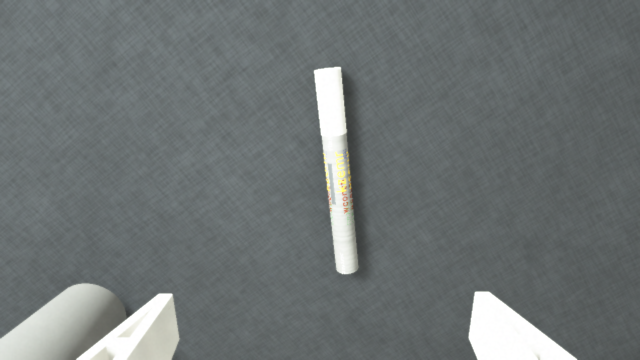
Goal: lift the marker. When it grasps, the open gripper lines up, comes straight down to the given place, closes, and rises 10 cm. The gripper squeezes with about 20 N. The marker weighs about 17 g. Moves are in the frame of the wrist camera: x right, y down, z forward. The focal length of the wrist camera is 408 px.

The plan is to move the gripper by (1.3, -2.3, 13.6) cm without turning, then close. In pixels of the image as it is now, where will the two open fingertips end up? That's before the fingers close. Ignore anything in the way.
(271, 209) and (413, 208)

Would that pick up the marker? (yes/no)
no
